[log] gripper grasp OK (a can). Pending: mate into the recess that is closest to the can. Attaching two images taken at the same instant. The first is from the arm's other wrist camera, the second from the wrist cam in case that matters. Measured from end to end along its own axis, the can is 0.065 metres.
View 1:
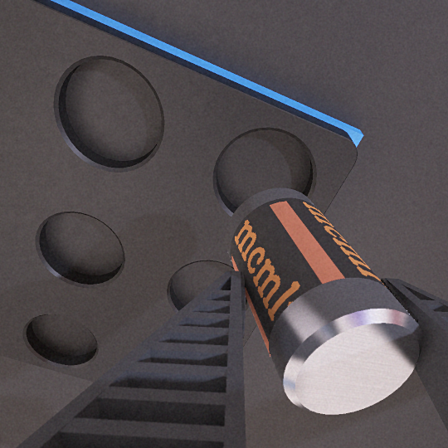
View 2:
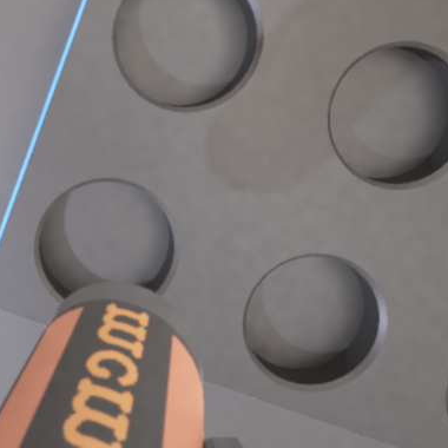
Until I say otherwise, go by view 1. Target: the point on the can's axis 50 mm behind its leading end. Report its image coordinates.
(329, 327)

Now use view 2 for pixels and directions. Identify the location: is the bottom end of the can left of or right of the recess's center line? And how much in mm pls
left, 1 mm

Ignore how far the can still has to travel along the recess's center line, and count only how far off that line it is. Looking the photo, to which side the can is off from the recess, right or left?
Left

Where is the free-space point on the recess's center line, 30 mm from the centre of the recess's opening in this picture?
(115, 294)

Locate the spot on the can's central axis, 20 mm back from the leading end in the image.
(104, 420)

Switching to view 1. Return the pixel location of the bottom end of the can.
(270, 231)

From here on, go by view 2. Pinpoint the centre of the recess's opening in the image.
(107, 249)

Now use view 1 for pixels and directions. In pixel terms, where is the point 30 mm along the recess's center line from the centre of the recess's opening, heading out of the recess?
(266, 212)

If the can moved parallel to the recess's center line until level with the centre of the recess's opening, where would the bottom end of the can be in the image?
(265, 174)

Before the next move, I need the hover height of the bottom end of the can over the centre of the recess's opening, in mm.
50 mm

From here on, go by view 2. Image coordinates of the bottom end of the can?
(122, 352)

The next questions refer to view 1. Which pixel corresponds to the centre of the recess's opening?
(264, 180)

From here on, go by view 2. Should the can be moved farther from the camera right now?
No

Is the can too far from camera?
Yes

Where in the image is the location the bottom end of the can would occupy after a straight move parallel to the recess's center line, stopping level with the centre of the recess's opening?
(106, 259)

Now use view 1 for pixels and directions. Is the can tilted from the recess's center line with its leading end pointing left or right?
left

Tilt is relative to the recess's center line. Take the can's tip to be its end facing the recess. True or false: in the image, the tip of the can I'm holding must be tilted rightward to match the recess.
True

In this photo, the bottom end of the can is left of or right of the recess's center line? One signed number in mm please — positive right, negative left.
+1

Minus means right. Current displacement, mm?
-1 mm

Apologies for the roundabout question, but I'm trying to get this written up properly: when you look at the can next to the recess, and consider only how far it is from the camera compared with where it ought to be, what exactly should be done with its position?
Move it farther from the camera

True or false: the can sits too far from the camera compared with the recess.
False
